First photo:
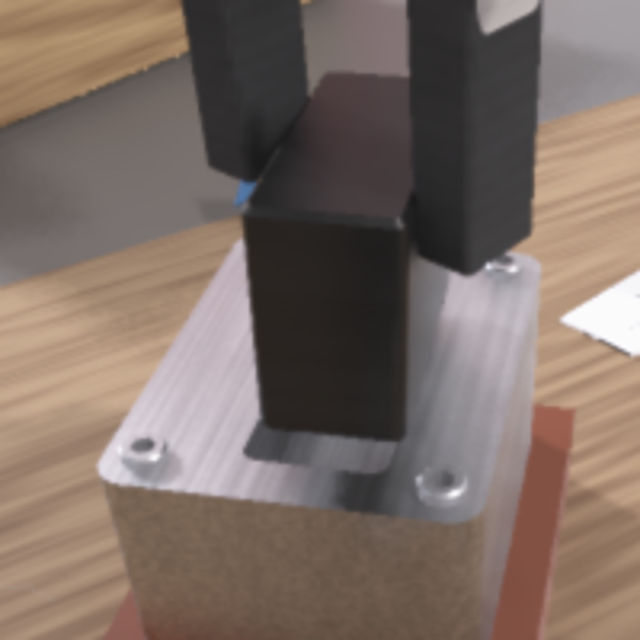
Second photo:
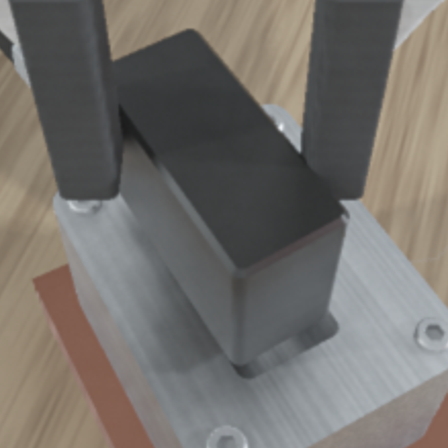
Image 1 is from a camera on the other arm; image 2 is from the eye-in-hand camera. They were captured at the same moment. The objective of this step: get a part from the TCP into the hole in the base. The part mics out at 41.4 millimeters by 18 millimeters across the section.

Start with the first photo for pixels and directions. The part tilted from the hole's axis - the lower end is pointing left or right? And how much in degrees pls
Left, 2.4°

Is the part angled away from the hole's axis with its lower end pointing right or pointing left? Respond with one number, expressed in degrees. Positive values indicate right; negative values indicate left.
-2.4

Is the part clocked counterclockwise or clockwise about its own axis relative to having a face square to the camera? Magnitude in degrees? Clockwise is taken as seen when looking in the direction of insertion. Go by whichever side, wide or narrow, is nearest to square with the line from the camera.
Clockwise, 11.5°

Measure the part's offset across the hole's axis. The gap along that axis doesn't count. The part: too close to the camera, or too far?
Too close

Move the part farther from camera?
Yes

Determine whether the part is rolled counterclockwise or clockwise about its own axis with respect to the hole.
Counterclockwise

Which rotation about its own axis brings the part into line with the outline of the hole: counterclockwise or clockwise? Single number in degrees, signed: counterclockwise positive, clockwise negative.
-2.4

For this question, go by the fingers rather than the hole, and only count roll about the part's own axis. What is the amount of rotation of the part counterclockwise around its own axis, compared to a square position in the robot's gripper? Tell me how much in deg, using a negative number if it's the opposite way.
31.7
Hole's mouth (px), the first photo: (352, 369)
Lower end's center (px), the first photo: (363, 348)
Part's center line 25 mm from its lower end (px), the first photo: (360, 167)
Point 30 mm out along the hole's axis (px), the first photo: (336, 160)
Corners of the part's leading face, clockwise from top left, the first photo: (334, 270), (445, 280), (399, 443), (265, 429)
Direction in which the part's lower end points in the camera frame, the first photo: [-0.01, 0.75, 0.66]
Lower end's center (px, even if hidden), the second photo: (215, 245)
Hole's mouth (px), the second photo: (229, 258)
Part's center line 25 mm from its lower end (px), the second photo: (213, 154)
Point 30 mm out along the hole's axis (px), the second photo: (232, 143)
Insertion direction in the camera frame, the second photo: [-0.01, 0.58, 0.81]
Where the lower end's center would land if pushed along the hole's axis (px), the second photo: (215, 259)
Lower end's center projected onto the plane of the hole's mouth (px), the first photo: (365, 375)

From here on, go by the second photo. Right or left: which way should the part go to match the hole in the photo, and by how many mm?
Right, 2 mm
